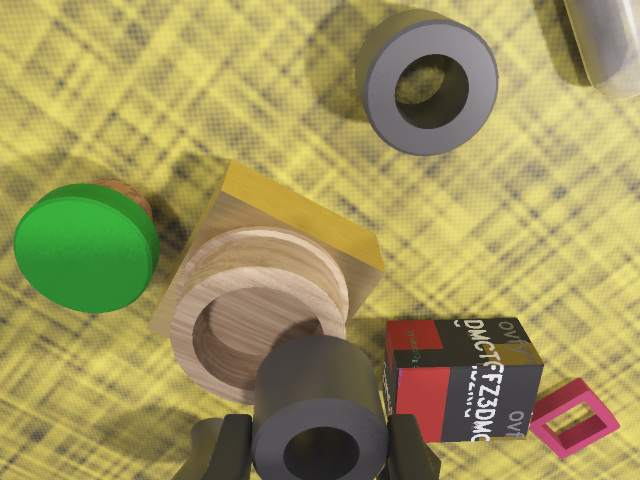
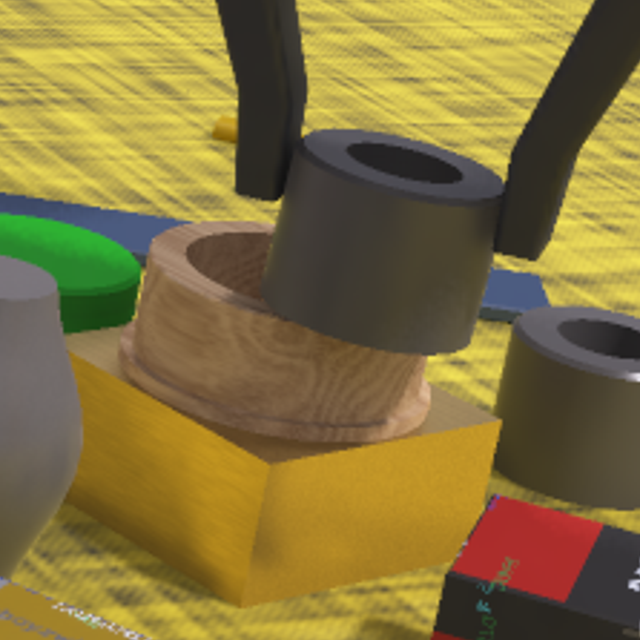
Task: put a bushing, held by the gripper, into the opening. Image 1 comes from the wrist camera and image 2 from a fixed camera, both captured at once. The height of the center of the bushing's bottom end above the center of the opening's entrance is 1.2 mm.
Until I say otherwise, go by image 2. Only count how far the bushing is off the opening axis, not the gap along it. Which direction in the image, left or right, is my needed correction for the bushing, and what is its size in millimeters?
Left, 12.8 mm

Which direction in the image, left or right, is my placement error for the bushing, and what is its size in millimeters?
Right, 12.8 mm

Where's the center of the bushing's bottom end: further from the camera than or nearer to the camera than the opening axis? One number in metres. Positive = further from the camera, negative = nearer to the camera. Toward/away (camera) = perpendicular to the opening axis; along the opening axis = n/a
-0.0176

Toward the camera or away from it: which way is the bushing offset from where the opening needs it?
Toward

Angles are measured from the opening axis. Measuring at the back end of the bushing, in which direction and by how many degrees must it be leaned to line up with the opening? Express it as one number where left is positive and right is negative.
+3°

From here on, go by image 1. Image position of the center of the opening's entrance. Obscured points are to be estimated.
(258, 342)

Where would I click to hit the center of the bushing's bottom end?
(315, 384)

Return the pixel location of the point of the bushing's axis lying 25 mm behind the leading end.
(321, 451)

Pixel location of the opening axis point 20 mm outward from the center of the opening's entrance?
(252, 393)

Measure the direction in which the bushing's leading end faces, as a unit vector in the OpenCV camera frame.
[-0.07, -0.44, 0.90]

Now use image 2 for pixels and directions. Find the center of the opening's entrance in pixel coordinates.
(294, 271)

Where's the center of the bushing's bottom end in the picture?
(365, 313)

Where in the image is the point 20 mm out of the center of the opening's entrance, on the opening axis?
(316, 159)

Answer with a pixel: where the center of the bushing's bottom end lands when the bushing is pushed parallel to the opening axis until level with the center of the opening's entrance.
(363, 320)

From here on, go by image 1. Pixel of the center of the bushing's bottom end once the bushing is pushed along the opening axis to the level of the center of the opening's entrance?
(315, 381)

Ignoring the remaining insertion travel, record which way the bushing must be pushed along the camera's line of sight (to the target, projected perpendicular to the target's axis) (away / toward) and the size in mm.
Toward, 14.1 mm
